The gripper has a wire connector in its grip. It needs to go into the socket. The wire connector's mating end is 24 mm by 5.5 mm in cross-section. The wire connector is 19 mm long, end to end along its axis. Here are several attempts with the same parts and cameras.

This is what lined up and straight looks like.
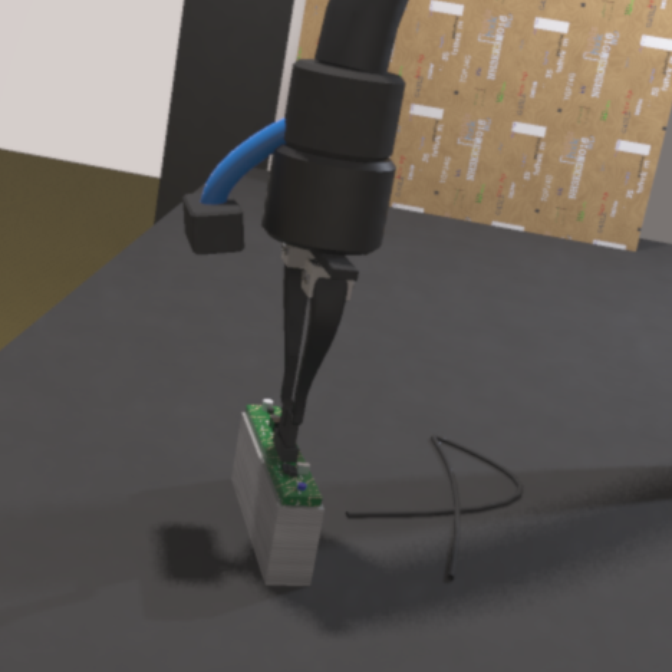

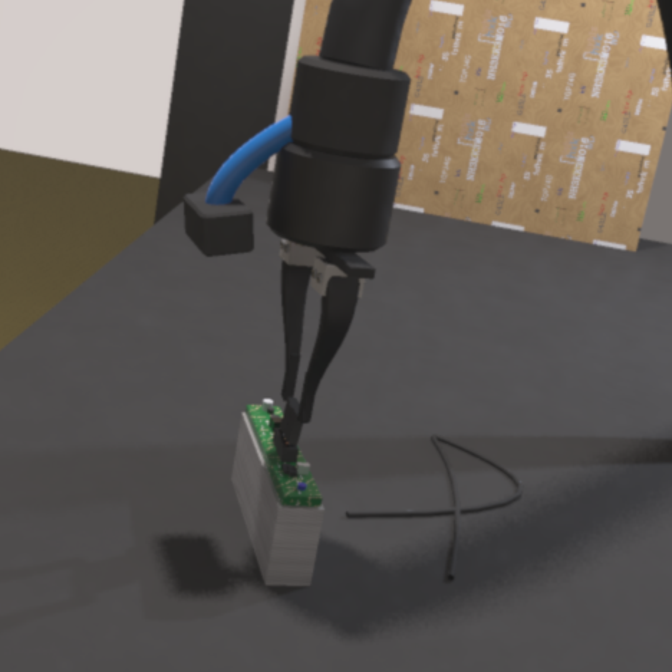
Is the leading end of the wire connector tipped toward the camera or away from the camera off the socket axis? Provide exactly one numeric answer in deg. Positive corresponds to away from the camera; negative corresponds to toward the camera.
-2.0
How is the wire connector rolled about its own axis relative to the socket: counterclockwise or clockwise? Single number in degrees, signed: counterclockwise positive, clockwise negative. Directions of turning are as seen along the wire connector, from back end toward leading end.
+0.4
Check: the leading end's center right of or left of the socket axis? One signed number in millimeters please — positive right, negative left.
+0.7
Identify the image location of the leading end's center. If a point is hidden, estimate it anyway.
[288, 436]
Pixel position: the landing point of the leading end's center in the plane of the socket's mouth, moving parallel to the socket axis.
[287, 440]
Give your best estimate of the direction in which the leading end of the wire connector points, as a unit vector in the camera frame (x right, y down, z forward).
[-0.26, 0.94, 0.21]

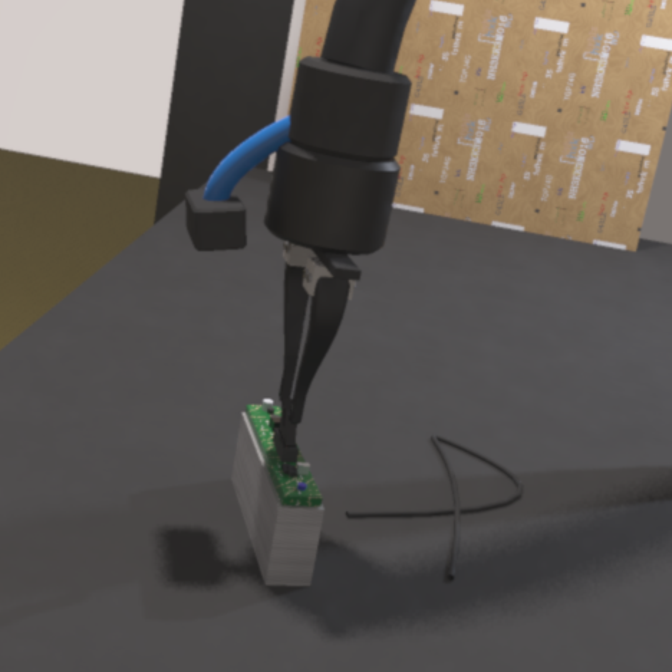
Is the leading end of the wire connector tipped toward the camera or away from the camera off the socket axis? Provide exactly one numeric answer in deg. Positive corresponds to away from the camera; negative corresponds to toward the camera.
-0.1
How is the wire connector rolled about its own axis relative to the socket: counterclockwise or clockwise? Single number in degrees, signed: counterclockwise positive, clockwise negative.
-2.7
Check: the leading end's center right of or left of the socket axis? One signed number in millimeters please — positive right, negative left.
+0.3
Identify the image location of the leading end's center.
[287, 437]
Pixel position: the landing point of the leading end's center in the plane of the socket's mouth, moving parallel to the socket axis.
[286, 439]
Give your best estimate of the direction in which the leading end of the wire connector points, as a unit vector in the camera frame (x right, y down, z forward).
[-0.08, 0.97, 0.24]

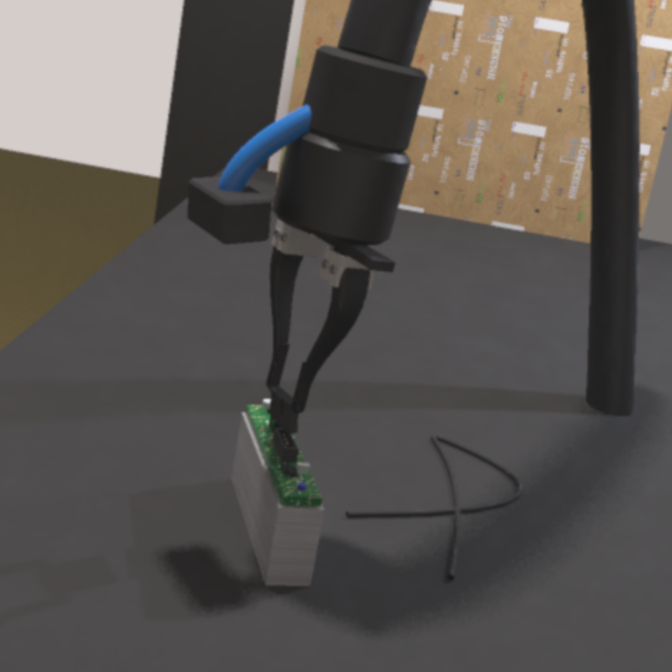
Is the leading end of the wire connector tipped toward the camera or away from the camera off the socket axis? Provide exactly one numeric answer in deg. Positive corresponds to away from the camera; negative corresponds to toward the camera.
+5.4
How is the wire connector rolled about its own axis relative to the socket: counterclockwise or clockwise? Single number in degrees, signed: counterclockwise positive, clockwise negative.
+17.3
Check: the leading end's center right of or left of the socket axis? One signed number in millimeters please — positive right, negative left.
-2.9
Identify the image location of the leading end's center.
[283, 424]
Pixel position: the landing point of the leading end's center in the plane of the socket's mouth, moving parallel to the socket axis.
[281, 437]
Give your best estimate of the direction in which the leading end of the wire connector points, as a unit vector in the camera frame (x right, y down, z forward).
[-0.02, 0.94, 0.33]

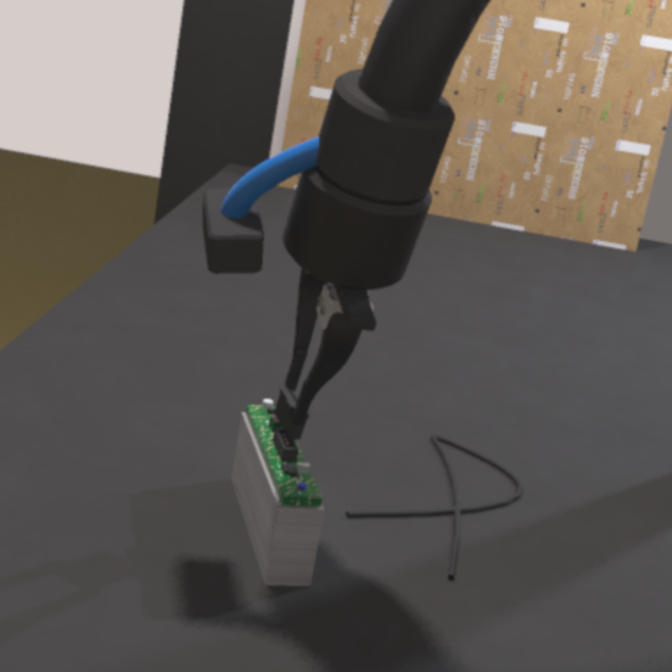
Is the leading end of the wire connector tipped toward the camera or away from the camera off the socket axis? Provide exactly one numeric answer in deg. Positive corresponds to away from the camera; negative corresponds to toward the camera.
+16.0
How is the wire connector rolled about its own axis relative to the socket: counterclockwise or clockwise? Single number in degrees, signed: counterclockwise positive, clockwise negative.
+20.9
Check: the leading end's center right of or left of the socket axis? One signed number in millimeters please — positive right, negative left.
-1.1
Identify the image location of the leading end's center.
[286, 426]
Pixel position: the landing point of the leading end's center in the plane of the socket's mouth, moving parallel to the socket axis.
[285, 434]
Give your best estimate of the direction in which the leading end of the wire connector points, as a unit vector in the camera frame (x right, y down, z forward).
[-0.25, 0.83, 0.50]

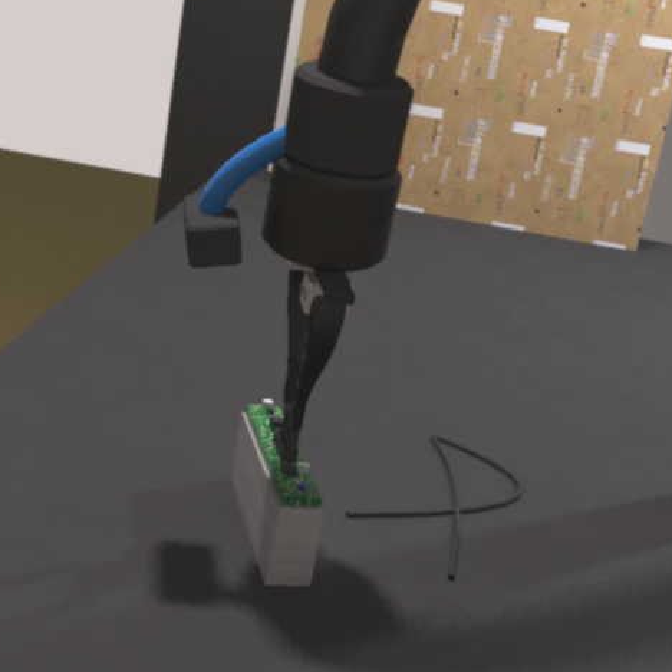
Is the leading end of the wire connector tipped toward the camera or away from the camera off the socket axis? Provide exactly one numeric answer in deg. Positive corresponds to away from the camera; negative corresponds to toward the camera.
-2.2
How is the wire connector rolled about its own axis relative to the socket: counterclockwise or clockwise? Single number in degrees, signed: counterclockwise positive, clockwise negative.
-2.4
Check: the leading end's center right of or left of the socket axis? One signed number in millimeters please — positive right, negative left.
+1.8
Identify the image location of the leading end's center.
[289, 440]
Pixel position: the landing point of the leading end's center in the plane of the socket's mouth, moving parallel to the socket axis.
[288, 443]
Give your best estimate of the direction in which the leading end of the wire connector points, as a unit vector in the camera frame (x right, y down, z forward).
[-0.10, 0.97, 0.20]

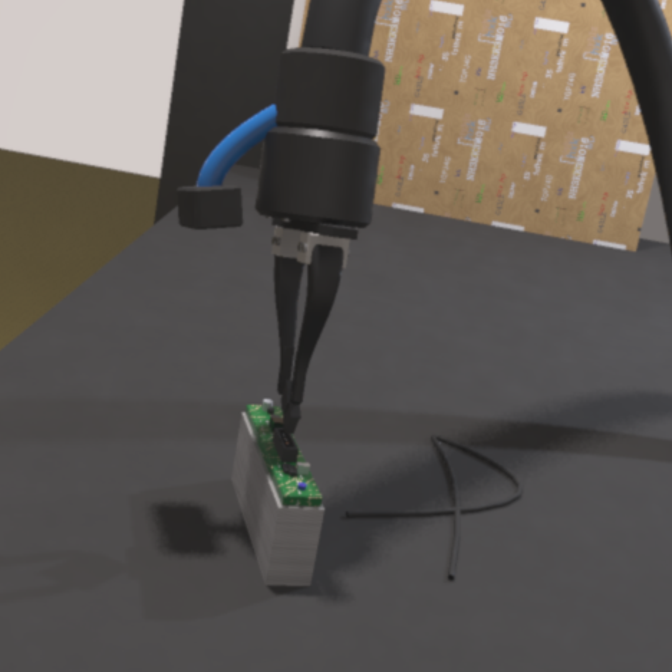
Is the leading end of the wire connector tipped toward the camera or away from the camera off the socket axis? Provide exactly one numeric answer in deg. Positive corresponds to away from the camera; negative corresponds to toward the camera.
+31.9
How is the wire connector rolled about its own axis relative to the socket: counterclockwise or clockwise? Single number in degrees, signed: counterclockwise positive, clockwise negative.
+0.5
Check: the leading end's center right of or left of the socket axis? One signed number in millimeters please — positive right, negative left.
-1.9
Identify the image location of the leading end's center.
[287, 416]
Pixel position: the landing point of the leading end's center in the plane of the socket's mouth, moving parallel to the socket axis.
[284, 431]
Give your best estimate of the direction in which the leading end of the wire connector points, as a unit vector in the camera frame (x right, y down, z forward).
[-0.21, 0.67, 0.72]

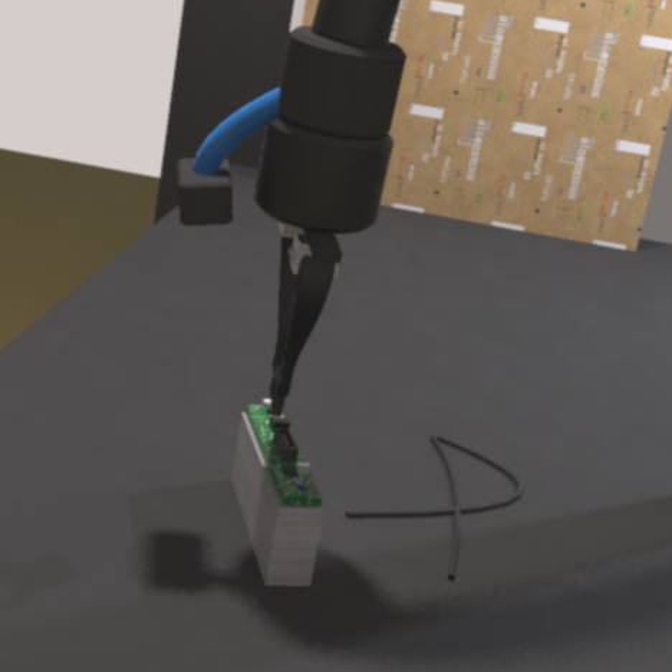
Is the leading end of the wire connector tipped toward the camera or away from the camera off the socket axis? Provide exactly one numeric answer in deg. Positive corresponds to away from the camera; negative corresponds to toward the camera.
+18.7
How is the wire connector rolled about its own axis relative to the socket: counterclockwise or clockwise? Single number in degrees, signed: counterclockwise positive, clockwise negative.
-4.2
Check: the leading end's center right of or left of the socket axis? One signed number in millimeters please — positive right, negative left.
-10.2
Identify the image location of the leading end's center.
[275, 402]
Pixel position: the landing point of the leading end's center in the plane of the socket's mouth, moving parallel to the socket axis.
[270, 430]
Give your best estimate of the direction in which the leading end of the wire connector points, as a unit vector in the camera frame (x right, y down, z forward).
[-0.19, 0.82, 0.54]
